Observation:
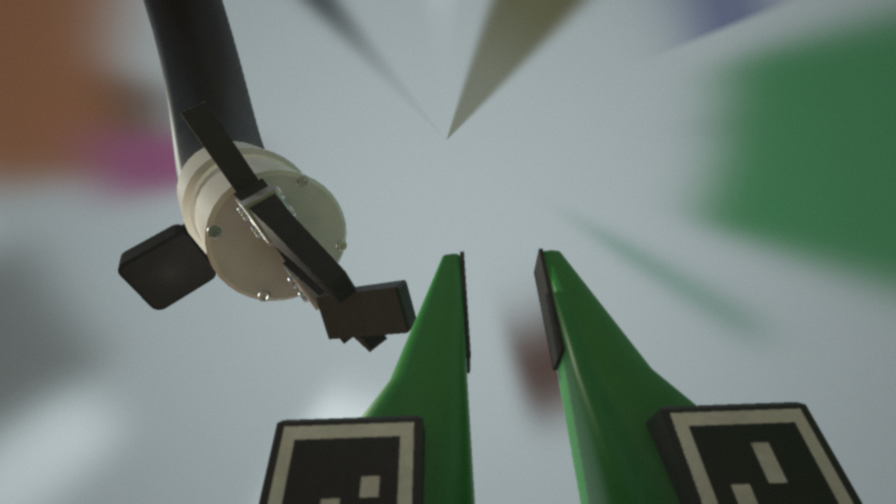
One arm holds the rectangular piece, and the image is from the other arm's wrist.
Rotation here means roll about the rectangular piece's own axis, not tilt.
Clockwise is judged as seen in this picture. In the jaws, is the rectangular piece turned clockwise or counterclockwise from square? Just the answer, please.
clockwise
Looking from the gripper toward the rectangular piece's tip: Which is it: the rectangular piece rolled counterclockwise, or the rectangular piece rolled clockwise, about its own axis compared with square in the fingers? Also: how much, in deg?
counterclockwise, 22 degrees
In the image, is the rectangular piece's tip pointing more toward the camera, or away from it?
toward
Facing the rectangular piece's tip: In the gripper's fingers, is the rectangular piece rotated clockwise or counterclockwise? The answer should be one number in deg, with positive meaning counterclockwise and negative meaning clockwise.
-22
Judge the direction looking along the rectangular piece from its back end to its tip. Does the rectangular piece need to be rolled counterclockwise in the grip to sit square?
no
